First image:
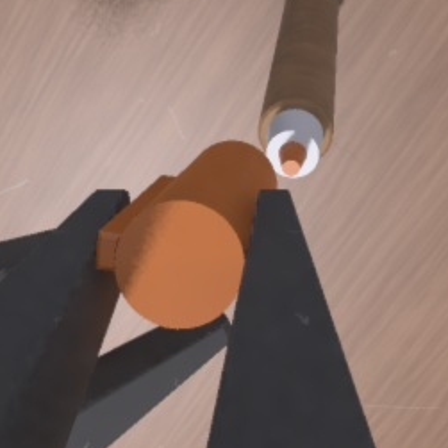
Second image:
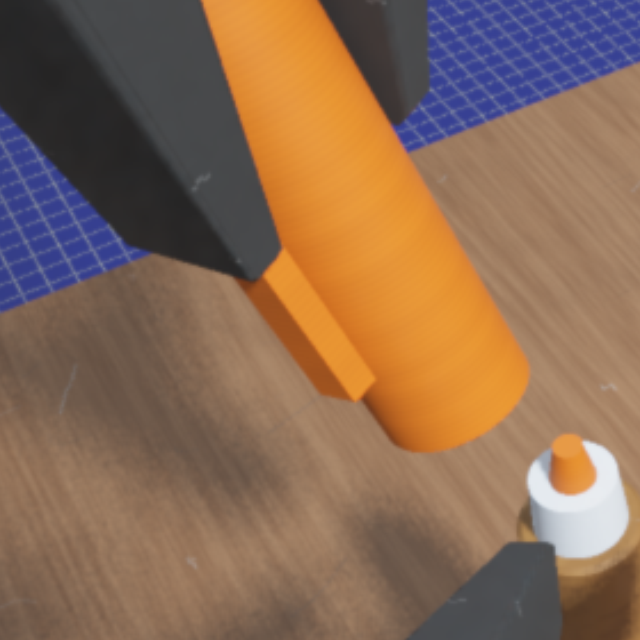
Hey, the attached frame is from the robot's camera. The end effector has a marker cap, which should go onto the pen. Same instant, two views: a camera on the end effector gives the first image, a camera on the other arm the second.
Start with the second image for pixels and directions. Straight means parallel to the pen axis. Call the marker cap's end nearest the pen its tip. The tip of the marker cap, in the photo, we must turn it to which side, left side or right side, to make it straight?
left
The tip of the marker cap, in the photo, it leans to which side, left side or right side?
right
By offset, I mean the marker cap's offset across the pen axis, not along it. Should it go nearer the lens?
No
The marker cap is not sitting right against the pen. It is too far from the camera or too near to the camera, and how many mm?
Too near to the camera, by 3.0 mm.
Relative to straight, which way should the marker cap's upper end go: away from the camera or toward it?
Its upper end should go toward the camera.
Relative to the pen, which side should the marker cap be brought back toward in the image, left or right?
Right
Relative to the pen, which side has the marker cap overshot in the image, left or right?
Left
